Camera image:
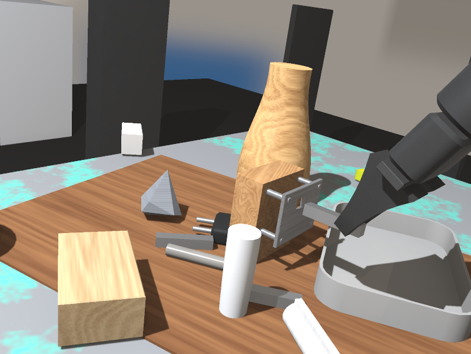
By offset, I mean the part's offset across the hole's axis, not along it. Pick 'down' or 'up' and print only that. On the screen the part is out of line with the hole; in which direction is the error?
down
